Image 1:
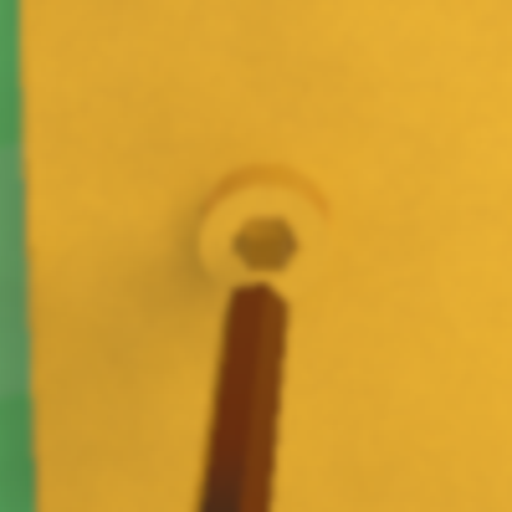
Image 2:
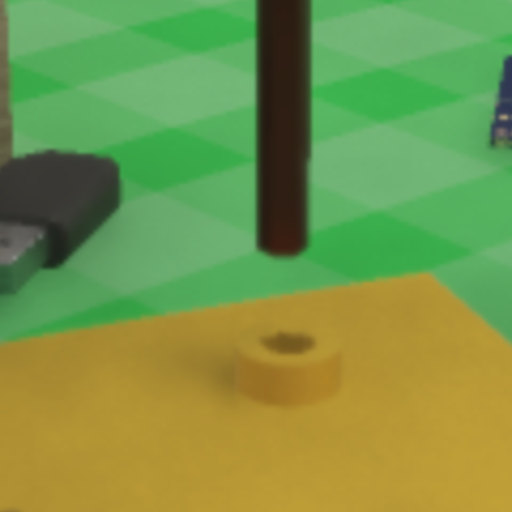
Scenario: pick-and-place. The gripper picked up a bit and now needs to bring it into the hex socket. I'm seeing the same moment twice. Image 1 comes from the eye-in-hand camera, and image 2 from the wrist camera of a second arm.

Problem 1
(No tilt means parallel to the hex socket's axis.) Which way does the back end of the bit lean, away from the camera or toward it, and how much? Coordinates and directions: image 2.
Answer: Away from the camera, 2 degrees.
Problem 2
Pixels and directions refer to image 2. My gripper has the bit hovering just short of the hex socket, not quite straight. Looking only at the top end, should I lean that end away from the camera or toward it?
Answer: Toward the camera.
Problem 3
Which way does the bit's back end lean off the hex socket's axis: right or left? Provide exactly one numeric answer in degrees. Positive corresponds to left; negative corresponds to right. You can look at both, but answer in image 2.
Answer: 0
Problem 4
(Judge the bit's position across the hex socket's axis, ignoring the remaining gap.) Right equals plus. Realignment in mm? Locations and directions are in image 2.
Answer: 0.7 mm
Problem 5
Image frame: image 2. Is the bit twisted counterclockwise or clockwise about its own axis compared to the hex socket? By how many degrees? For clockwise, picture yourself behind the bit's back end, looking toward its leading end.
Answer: counterclockwise, 14 deg
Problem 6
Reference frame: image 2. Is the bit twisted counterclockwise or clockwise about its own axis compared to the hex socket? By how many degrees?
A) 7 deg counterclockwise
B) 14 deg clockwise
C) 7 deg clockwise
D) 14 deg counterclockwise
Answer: D
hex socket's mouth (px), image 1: [265, 246]
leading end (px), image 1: [256, 308]
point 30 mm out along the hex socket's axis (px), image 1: [257, 448]
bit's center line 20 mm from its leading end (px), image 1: [239, 448]
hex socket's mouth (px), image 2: [288, 341]
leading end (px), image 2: [282, 250]
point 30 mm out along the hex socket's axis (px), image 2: [292, 49]
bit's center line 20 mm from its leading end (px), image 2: [283, 50]
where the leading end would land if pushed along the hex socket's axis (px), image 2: [281, 340]
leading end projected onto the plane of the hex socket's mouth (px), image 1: [259, 251]
